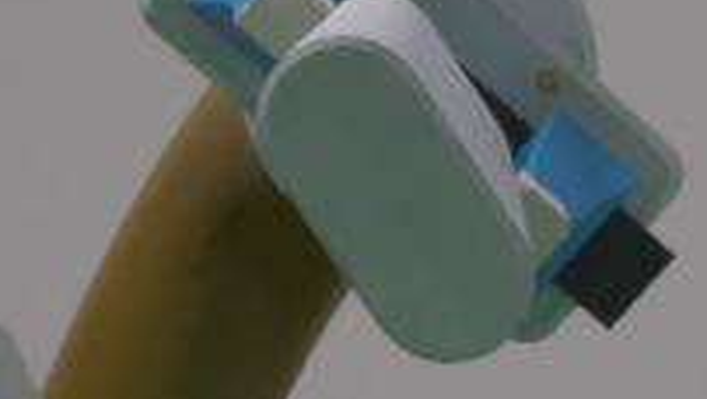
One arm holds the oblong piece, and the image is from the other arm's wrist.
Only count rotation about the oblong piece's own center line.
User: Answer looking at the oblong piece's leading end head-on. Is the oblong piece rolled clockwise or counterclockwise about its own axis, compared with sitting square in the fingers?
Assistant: clockwise

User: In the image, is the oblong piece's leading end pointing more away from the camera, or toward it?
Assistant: toward

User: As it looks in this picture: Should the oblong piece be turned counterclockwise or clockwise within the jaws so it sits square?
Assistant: counterclockwise
